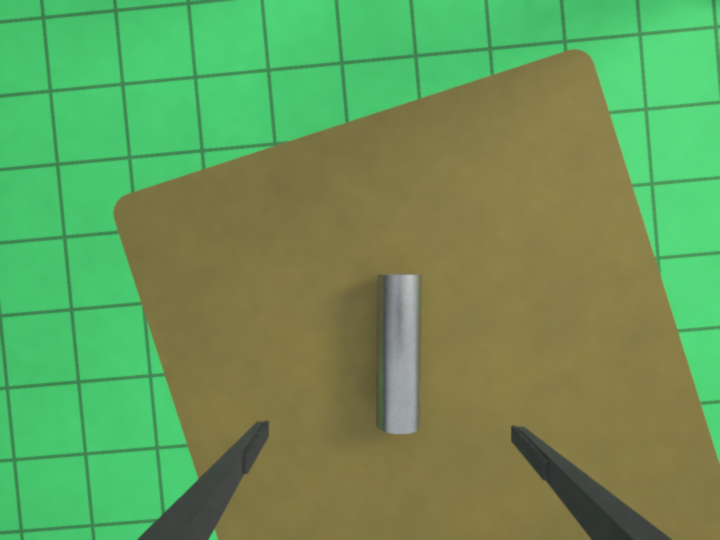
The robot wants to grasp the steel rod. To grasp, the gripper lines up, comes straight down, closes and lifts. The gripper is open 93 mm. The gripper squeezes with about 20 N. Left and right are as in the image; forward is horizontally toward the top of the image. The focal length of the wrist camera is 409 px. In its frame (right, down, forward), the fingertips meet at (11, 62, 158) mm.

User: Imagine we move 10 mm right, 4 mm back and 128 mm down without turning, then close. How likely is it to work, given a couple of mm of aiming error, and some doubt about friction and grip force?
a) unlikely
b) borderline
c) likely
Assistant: c

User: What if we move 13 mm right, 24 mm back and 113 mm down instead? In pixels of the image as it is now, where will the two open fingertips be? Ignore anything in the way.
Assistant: (329, 395) and (470, 398)

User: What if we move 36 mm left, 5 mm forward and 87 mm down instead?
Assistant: (243, 362) and (398, 365)

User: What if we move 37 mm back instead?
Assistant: (269, 523) and (510, 528)
